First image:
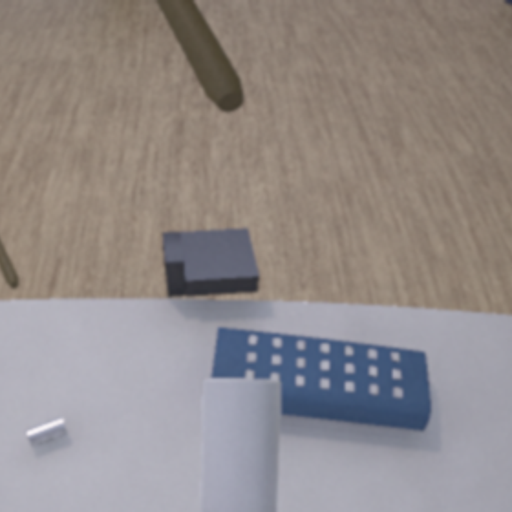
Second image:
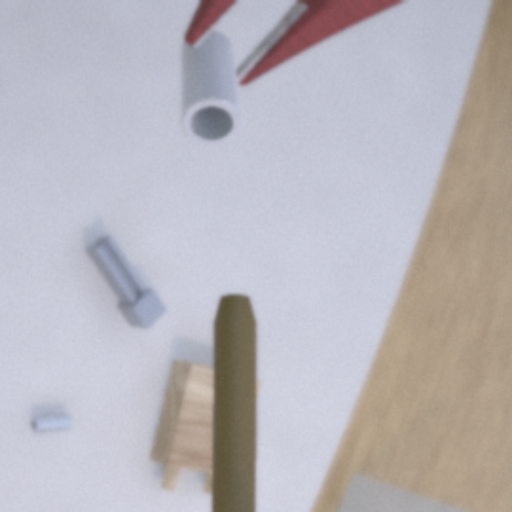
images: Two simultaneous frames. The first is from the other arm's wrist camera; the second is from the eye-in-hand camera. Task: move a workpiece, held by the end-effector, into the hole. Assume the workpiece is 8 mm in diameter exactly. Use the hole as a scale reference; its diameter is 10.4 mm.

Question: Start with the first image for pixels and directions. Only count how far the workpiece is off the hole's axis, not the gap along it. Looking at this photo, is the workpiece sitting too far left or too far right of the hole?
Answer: It's sitting too far left.

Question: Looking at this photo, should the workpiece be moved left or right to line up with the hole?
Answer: It should be moved right.

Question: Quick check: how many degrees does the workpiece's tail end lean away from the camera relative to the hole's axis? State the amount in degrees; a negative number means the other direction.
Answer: 18

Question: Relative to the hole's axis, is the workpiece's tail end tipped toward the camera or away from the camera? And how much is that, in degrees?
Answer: 18 degrees away

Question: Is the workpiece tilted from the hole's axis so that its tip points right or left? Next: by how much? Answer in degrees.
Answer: 19 degrees right

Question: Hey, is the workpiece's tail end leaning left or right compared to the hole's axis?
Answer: Left

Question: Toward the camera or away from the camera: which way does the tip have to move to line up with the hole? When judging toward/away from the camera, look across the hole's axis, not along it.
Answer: Away

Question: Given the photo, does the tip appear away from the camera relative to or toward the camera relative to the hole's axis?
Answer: Toward
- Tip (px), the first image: (231,102)
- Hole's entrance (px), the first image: (241,380)
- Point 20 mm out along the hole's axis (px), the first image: (242,276)
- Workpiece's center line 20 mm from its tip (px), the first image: (200,45)
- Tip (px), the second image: (234,297)
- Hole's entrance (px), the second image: (211,123)
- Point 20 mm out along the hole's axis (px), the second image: (214,174)
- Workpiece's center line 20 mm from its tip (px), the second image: (234,404)
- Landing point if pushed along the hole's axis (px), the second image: (223,123)
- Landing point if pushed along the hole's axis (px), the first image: (232,379)
